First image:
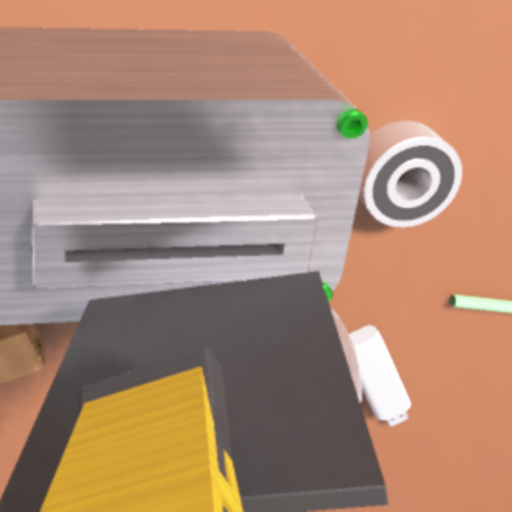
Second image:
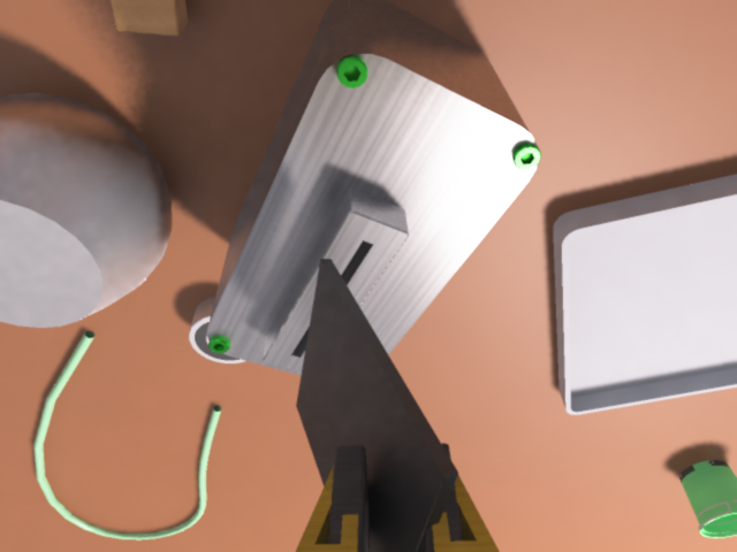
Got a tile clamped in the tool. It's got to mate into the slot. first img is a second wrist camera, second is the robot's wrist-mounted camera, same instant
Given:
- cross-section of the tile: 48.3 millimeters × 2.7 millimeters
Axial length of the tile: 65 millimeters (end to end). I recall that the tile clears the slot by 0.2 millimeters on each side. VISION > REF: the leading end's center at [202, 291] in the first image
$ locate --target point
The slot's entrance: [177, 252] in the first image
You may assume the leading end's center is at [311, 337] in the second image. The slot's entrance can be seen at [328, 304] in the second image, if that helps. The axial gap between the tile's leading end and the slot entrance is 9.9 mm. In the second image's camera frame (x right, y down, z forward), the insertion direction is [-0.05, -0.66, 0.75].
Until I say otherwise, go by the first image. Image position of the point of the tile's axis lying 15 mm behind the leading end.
[199, 324]
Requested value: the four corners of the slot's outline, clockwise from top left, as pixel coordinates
[65, 250], [285, 243], [283, 254], [64, 262]
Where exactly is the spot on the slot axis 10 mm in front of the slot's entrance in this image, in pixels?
[186, 280]
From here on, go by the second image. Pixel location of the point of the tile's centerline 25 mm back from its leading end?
[341, 404]
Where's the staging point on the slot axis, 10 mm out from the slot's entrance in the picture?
[327, 331]
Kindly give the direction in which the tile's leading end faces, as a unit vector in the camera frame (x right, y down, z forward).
[-0.36, -0.51, 0.78]
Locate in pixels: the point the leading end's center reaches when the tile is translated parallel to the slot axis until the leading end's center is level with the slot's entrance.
[313, 310]
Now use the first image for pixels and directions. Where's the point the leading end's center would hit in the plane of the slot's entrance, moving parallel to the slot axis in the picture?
[193, 263]
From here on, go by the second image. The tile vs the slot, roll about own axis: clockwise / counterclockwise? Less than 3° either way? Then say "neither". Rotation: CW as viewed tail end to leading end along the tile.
counterclockwise
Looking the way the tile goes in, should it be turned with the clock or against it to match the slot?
With it
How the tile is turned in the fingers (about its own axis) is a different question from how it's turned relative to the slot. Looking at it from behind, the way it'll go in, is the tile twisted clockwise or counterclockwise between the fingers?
clockwise
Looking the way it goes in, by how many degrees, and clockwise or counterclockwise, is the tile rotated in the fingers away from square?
It's rotated 14° clockwise away from square.
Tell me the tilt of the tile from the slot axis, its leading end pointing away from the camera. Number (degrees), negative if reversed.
10
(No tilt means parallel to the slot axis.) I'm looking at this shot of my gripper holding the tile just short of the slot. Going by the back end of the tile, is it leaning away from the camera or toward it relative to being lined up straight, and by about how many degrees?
Toward the camera, 10°
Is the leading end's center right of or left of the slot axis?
left
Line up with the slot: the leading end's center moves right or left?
right
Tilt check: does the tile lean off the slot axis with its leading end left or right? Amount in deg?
18° left
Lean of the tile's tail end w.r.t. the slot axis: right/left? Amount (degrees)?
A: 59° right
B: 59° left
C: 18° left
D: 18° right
D
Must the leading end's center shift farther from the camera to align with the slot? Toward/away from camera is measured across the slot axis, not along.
no
